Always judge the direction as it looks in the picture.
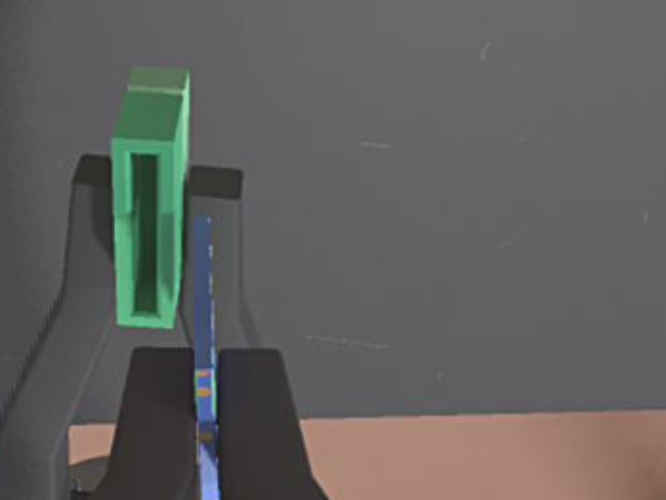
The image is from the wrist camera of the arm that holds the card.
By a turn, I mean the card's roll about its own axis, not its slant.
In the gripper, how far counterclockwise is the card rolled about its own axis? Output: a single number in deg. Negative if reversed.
4
